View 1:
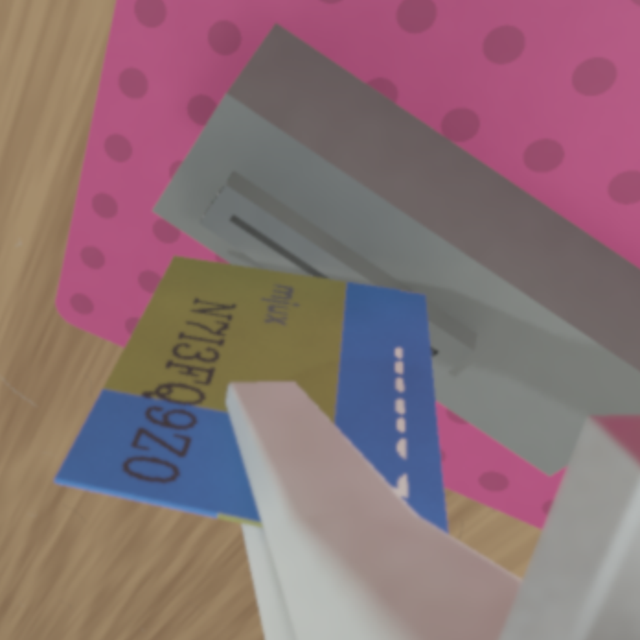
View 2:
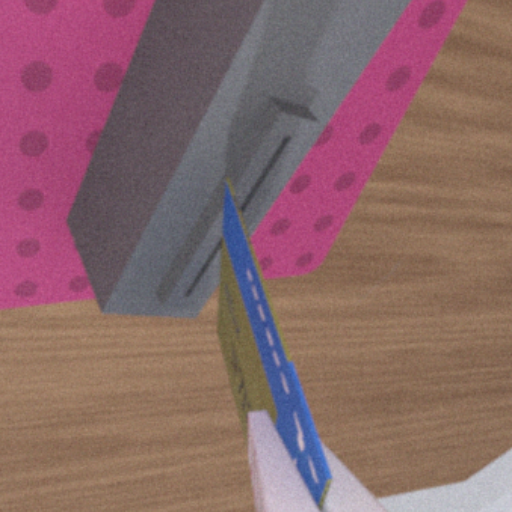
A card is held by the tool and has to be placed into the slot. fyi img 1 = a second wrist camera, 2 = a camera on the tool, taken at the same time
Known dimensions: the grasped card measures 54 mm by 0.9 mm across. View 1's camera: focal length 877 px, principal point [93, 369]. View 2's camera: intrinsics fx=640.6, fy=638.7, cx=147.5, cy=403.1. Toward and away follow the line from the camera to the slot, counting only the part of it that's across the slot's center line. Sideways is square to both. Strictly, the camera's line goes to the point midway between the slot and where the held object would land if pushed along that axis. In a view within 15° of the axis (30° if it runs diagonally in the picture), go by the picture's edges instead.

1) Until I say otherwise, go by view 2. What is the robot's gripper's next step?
Swing the card's back end 7.7° right and 10.9° away from the camera, pivoting on its tip. Roll it 26.6° clockwise, as seen from its back end. Shift the card 7.2 mm right and 5.5 mm toward the camera. Then push it straight in.
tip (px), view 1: [295, 275]
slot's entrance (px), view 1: [334, 286]
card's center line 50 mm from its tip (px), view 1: [271, 390]
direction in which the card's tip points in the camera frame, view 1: [0.28, -0.48, 0.83]
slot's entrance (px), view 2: [231, 225]
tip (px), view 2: [222, 263]
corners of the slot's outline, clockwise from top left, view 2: [284, 136], [291, 138], [189, 296], [184, 295]
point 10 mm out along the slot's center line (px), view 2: [246, 251]
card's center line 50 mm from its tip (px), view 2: [263, 405]
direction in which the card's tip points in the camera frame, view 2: [-0.12, -0.79, 0.61]
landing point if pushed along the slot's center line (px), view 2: [215, 250]
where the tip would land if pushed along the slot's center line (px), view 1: [300, 262]

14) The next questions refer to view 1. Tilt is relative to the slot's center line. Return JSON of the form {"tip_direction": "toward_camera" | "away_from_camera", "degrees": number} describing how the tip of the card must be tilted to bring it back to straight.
{"tip_direction": "toward_camera", "degrees": 12.5}

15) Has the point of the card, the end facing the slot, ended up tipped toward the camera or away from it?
Away from it
